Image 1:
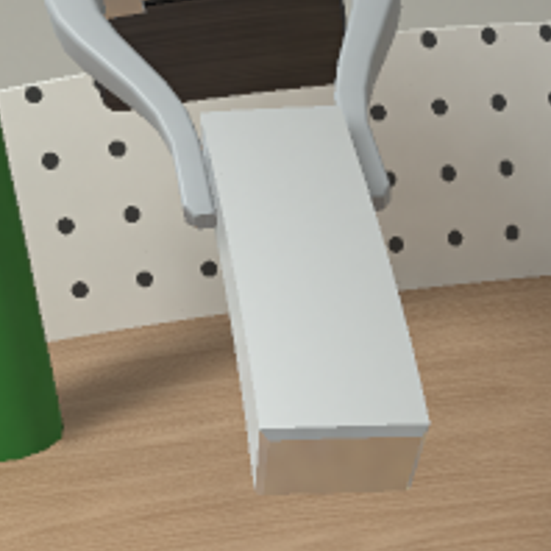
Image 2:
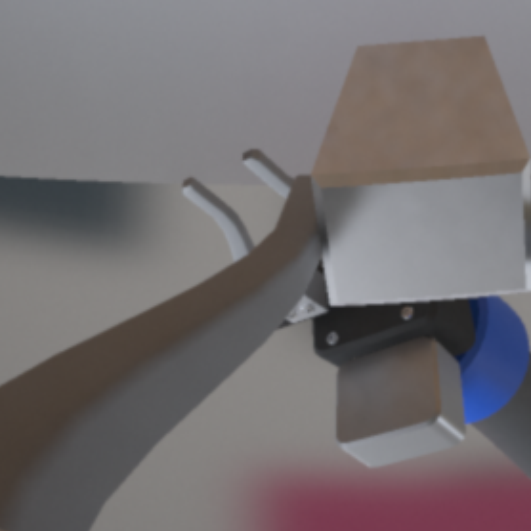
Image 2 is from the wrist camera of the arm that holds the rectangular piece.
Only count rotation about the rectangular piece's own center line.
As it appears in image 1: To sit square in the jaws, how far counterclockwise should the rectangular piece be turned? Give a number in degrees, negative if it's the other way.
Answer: 5
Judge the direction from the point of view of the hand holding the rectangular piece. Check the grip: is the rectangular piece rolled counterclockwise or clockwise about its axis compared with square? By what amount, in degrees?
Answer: counterclockwise, 5°
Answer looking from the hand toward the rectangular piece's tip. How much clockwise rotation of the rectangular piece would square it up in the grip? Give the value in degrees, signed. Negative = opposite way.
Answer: 5
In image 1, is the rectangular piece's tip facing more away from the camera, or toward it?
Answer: toward
